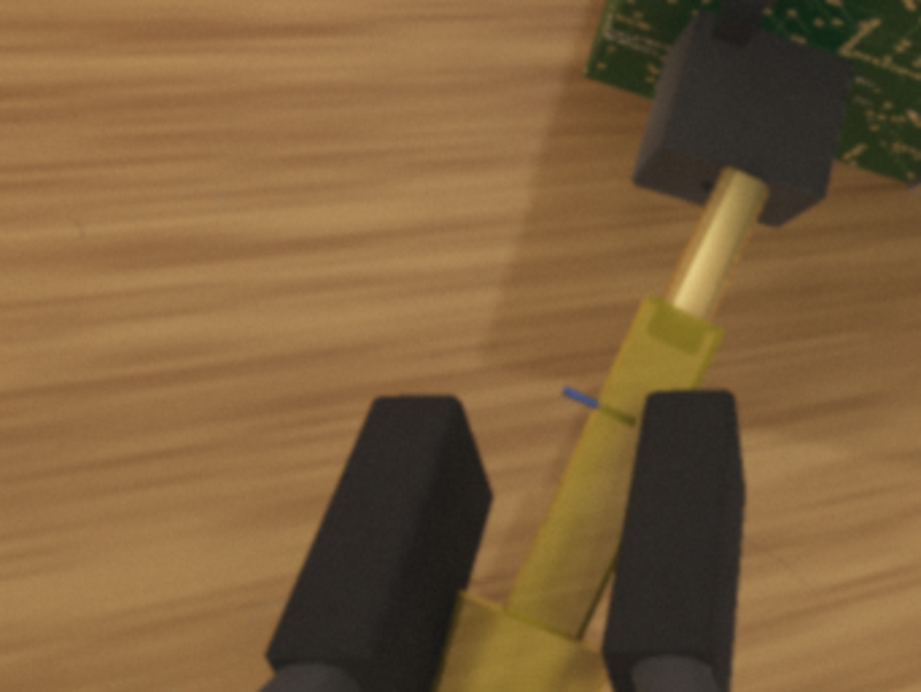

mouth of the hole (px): [724, 191]
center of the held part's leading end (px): [746, 179]
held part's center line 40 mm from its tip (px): [573, 556]
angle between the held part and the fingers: 33°
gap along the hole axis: 1 mm
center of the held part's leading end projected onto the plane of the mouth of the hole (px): [747, 173]
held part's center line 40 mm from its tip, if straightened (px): [649, 579]
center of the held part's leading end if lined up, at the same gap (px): [723, 197]
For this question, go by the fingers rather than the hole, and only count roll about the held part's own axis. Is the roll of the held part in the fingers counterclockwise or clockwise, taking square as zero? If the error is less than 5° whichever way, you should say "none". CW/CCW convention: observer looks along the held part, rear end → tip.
clockwise
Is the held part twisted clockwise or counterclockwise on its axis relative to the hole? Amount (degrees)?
0°
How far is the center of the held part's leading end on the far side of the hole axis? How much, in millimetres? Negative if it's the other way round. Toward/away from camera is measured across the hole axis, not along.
-8
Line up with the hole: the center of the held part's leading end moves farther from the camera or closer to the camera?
farther
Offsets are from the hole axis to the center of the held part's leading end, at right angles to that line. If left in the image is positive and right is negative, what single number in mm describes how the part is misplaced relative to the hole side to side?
-2 mm
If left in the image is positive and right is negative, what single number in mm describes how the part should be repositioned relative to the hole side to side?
+2 mm
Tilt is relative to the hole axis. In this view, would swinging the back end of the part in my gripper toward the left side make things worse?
Yes
